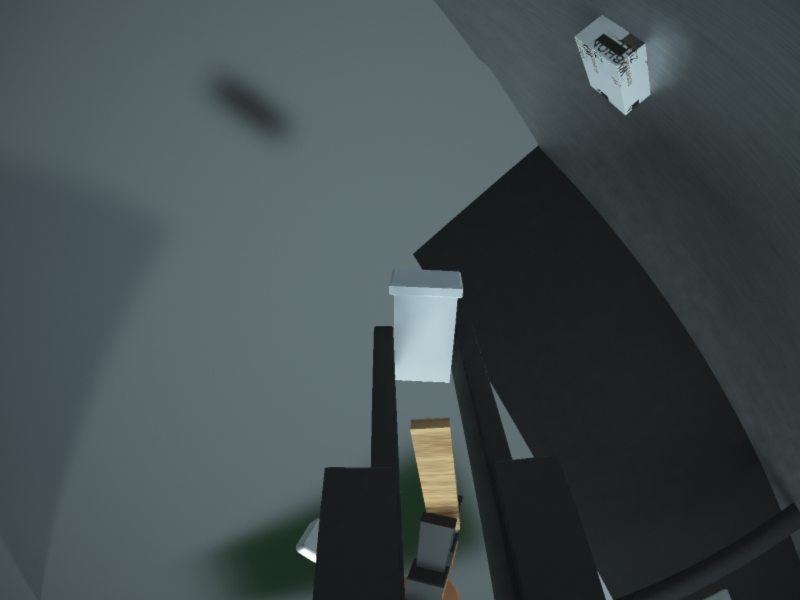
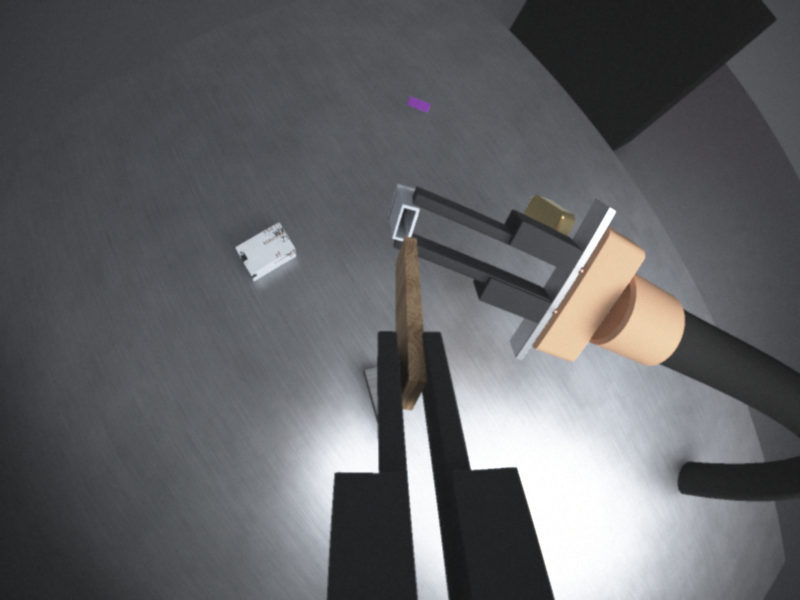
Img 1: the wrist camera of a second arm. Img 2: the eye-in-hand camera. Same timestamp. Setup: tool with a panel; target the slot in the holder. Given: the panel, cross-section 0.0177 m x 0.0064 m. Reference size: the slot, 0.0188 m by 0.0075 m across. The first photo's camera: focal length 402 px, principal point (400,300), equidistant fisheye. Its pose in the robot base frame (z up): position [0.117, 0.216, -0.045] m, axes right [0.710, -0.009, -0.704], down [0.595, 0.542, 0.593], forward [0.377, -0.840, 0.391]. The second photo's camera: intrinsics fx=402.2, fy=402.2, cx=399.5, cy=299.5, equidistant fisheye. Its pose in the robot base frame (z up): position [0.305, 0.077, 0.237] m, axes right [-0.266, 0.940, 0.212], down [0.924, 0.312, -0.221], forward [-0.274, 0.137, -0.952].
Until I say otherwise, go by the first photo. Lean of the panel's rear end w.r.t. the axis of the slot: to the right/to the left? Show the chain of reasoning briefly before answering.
Leading end at (430,423)
50 mm back along its center line: (439,487)
If it were straight, that would be at (424,487)
The difference has a component of 15.1 px to the right
At about 1.9 px/mm, that's 15.1 / 1.9 = 7.9 mm
Its rear end leans asin(7.9 / 50) = 9° that way, so its leading end points to the left
=> Right
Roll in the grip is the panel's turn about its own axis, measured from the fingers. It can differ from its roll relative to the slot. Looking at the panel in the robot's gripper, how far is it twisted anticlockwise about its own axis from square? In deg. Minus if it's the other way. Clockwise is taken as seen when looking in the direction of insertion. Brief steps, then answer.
Across its leading end, its midline runs from (410,424) to (450,421)
Square in the fingers, that would run from (411,421) to (449,424)
So it's rolled about 12° clockwise
=> -12
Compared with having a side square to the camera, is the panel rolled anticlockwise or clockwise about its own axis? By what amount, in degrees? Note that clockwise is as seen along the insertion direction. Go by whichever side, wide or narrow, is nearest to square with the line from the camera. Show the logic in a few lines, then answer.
Across its leading end, its midline runs from (410,424) to (450,421)
Square to the camera, that would run from (410,426) to (449,420)
So it's rolled about 8° anticlockwise
=> 8 deg anticlockwise
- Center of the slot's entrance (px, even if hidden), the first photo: (421,373)
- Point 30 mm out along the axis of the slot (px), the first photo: (419,425)
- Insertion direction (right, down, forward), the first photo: [0.01, -0.88, -0.47]
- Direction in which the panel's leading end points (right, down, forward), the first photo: [-0.15, -0.88, -0.45]
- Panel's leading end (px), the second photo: (405,251)
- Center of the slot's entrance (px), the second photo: (405,224)
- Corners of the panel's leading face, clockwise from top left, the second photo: (404,235), (416,238), (407,265), (395,263)
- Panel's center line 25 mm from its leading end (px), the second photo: (406,279)
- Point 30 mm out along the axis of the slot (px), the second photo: (409,244)
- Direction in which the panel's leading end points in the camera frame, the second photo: [-0.01, -0.64, 0.77]
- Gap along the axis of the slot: 28.3 mm
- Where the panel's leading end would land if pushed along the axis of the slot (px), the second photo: (402,231)
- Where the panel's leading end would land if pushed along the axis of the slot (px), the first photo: (434,373)
